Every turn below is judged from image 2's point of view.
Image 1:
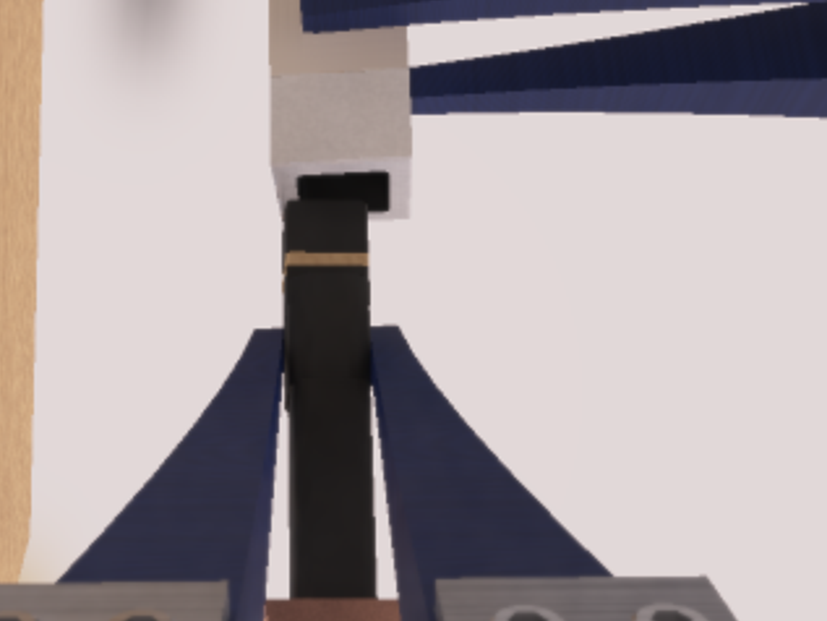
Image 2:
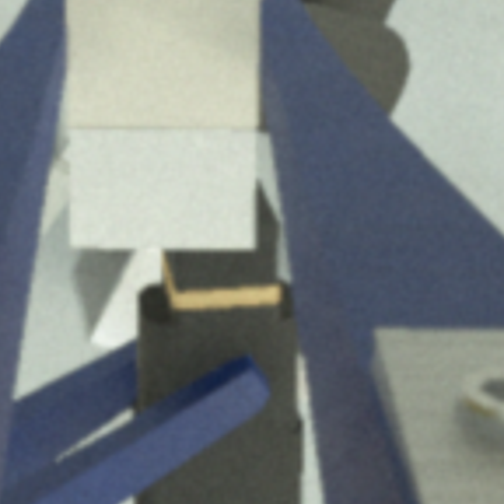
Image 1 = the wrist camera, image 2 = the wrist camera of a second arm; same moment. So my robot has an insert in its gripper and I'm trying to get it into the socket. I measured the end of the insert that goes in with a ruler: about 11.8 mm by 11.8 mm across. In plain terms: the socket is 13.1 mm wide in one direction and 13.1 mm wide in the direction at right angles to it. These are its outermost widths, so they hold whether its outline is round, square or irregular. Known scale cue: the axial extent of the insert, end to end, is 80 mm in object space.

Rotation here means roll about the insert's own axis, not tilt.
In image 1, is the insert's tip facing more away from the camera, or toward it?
away
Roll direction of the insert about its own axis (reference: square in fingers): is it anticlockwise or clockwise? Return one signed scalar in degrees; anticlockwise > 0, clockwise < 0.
+5
